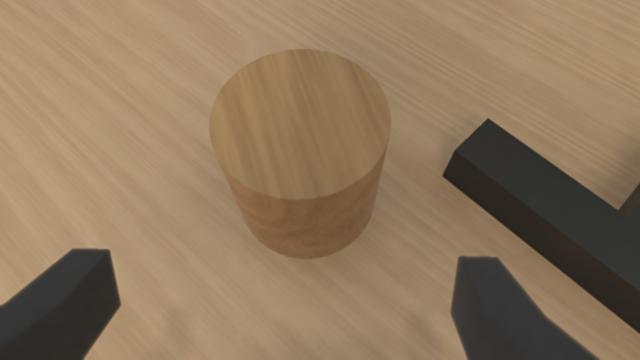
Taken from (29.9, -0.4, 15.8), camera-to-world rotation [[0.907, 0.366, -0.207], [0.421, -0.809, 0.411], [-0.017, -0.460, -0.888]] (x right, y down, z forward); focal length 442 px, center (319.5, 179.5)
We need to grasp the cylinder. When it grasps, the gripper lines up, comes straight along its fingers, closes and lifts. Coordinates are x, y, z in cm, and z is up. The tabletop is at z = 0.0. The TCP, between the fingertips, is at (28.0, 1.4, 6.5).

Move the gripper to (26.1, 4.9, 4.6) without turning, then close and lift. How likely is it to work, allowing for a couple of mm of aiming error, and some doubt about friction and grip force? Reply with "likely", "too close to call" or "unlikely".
too close to call
